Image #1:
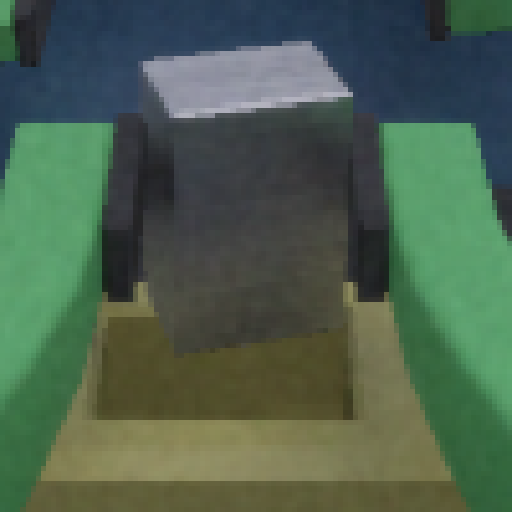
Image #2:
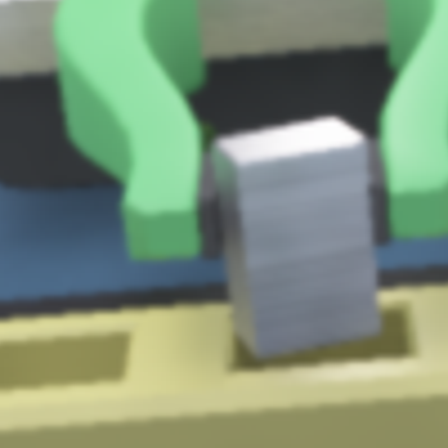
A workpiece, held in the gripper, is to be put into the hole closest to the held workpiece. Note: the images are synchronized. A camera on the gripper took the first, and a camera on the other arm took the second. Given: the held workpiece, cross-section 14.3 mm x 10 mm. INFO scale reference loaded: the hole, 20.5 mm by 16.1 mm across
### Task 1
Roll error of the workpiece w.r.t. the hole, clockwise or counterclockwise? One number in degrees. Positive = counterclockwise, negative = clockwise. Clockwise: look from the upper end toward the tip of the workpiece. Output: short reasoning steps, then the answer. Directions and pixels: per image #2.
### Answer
Across its tip, its midline runs from [246, 346] to [366, 323]
Matched to the hole, that would run from [243, 340] to [370, 329]
So it's rolled about 17° counterclockwise
=> 17
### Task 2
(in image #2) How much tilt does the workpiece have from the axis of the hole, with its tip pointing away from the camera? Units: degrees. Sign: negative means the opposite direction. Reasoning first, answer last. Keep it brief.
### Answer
If it were straight, the workpiece would be seen about 68° from end-on
It's seen about 70° from end-on
Its upper end leans 70 - 68 = 2° away from the camera, so its tip points toward the camera
=> -2
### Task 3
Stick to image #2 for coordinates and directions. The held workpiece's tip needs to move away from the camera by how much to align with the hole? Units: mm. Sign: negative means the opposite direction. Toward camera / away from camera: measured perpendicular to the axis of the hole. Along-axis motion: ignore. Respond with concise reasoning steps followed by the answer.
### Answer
Image #2: tip at [306, 335], hole at [320, 335]
Image #1: tip at [242, 312], hole at [225, 360]
Let g be the gap along the axis, d the offset away from image #2's camera, and s the offset to the right in image #2
s ≈ -1.5 mm
In image #2 it looks 0.2 mm out along the axis: 0.93 g + 0.38 d = 0.2
In image #1 it looks 4.0 mm out along the axis: 0.85 g - 0.53 d = 4.0
Solving: g = 2.0 mm, d = -4.4 mm
=> 4.4
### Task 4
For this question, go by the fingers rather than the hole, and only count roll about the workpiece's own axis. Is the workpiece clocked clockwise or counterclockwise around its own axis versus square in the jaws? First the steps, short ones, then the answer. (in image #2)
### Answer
Across its tip, its midline runs from [246, 346] to [366, 323]
Square in the fingers, that would run from [243, 340] to [370, 329]
So it's rolled about 17° counterclockwise
=> Counterclockwise
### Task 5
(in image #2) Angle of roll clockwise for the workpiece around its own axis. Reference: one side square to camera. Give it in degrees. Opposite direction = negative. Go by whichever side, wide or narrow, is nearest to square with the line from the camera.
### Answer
-15
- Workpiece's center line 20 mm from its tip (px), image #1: [245, 98]
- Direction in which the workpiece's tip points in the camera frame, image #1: [-0.01, 0.88, 0.48]
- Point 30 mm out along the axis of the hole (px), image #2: [297, 73]
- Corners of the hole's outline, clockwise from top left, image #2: [233, 316], [404, 302], [412, 355], [230, 370]
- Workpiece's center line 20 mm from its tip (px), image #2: [289, 158]
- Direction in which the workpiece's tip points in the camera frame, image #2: [0.09, 0.87, 0.48]
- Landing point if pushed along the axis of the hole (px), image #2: [308, 351]
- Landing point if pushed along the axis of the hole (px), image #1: [242, 332]
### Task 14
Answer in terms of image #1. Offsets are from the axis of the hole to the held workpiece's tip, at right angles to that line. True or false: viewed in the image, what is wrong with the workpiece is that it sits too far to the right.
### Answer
True
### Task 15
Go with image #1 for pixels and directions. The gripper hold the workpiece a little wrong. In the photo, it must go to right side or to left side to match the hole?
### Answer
Left side
